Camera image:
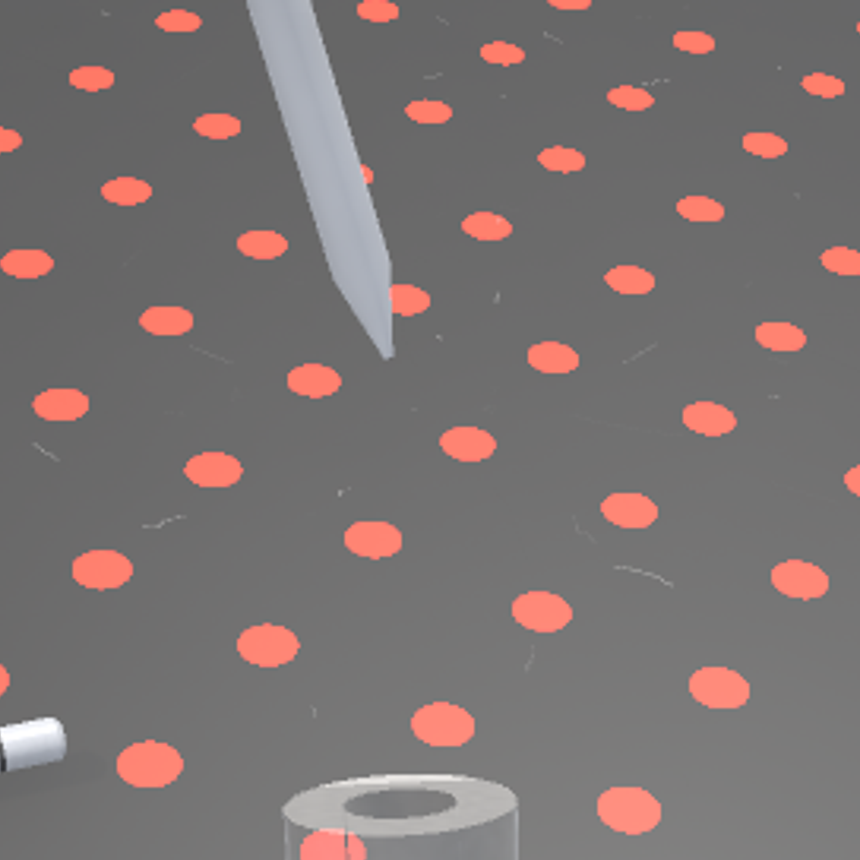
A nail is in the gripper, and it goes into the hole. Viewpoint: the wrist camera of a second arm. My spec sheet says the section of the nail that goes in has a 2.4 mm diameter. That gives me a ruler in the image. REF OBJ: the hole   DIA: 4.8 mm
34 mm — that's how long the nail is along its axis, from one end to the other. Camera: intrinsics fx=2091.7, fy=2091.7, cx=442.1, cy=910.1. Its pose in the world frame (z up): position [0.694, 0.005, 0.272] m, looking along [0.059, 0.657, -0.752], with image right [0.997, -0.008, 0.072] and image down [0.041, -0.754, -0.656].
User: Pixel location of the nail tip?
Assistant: [388, 358]
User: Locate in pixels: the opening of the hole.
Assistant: [400, 803]
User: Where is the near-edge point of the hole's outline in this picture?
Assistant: [400, 818]
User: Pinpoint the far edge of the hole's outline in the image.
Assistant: [399, 788]
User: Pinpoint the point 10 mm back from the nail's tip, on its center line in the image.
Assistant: [312, 112]
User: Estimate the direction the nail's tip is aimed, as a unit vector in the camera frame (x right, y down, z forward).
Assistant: [0.30, 0.93, 0.22]
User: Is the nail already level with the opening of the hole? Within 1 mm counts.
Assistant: no
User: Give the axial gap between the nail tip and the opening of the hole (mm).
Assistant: 17.9 mm
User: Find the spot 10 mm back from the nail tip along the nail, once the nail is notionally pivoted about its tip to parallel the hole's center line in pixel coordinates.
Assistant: [376, 98]
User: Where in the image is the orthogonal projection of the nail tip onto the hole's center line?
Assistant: [379, 364]
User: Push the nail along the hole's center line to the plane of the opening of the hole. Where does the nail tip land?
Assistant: [408, 780]
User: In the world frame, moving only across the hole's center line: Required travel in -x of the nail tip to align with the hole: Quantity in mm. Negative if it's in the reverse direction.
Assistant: 0.5
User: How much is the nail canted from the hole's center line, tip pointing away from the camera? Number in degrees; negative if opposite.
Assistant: -5
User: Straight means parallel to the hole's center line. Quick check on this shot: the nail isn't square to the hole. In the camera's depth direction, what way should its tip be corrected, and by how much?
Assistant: Away from the camera, 5°
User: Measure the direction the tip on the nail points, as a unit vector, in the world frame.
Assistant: [0.35, -0.55, -0.76]
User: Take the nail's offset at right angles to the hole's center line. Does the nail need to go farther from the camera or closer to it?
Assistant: Closer to the camera, by 3.8 mm.
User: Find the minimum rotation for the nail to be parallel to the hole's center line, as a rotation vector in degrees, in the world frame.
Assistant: [5, 13, -7]
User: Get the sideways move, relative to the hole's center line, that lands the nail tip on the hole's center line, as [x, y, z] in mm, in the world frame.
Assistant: [-0.5, -3.3, 1.9]
